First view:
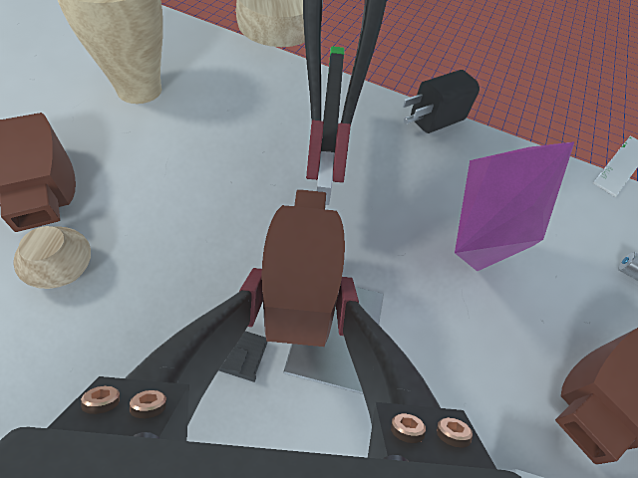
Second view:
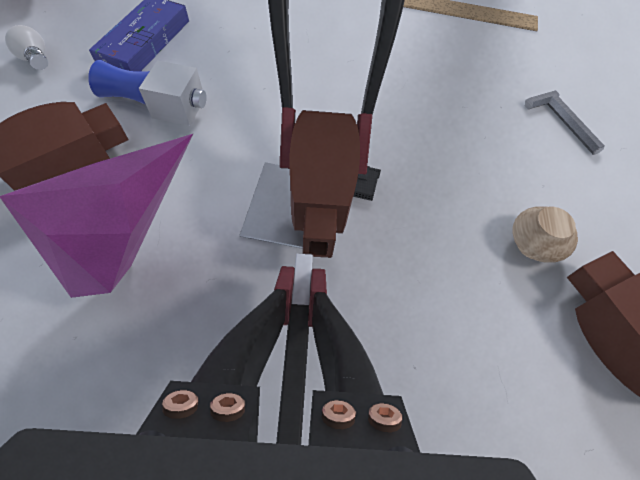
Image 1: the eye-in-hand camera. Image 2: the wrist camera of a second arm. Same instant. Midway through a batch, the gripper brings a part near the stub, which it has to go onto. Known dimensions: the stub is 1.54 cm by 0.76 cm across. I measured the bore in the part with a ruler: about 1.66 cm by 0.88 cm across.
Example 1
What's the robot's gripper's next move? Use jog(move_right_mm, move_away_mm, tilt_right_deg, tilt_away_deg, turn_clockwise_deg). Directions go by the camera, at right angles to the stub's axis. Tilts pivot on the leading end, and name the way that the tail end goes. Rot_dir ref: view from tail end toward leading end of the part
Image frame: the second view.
jog(-6.3, 0.7, 0, 9, 0)

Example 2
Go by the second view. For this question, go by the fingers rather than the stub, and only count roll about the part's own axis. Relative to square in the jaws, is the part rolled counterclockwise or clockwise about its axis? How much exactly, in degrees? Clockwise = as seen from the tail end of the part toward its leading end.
0°
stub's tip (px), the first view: (323, 196)
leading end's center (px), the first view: (310, 206)
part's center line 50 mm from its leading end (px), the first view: (301, 287)
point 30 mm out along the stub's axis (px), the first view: (318, 245)
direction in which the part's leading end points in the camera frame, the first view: [0.07, -0.77, 0.64]
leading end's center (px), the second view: (318, 248)
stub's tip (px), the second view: (304, 262)
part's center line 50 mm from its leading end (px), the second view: (323, 161)
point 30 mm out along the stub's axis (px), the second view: (308, 211)
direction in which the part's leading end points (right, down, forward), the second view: [-0.05, 0.91, -0.40]
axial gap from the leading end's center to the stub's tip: 8 mm
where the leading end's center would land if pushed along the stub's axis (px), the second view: (317, 262)
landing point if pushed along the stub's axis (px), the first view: (311, 194)
